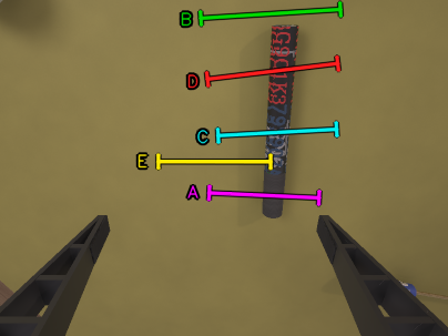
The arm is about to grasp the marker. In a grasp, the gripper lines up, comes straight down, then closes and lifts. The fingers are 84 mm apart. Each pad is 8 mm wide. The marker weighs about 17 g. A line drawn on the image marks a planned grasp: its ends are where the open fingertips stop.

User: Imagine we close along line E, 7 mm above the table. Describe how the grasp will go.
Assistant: A finger hits the marker on the way in.
